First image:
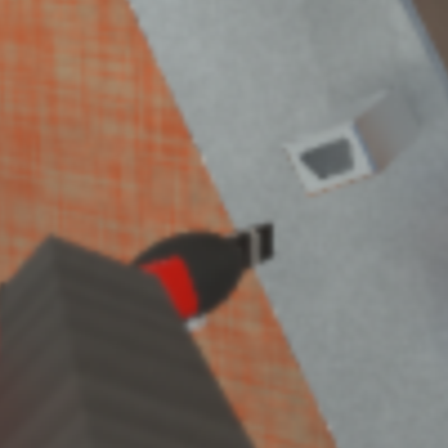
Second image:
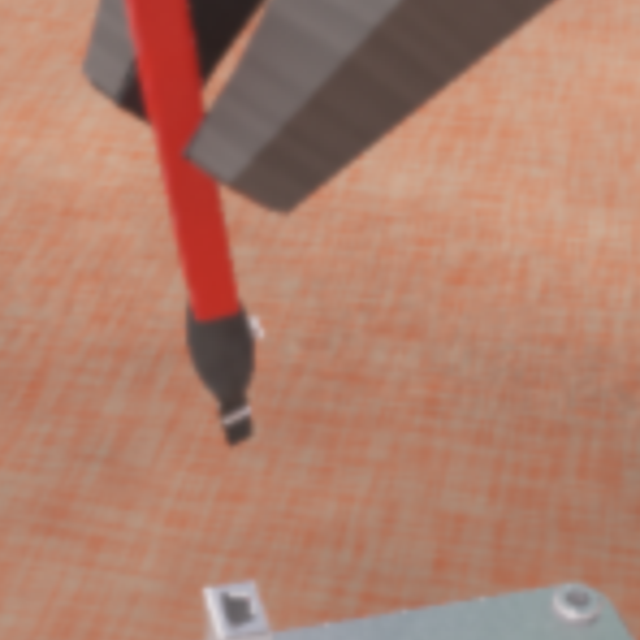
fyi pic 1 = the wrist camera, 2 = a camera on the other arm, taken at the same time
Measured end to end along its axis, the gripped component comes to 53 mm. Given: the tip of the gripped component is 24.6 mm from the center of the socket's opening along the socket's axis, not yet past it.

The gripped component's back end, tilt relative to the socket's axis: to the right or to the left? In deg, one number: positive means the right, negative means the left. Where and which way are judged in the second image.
-8
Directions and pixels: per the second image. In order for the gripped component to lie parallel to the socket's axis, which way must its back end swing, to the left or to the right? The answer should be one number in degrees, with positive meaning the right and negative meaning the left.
8
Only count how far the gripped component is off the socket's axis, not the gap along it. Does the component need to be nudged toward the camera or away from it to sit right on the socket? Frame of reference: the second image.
Toward it
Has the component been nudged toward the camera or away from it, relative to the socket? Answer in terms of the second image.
Away from it
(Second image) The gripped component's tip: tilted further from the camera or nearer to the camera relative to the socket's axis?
Further
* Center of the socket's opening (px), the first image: (329, 160)
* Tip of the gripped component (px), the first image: (251, 245)
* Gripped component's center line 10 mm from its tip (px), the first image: (193, 272)
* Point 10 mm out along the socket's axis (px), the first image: (291, 191)
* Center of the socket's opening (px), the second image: (237, 608)
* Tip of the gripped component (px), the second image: (237, 427)
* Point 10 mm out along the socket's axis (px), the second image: (237, 544)
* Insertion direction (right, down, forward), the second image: [0.03, 0.76, 0.65]
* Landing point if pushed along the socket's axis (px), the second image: (239, 594)
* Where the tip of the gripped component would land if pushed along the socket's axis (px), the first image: (349, 160)
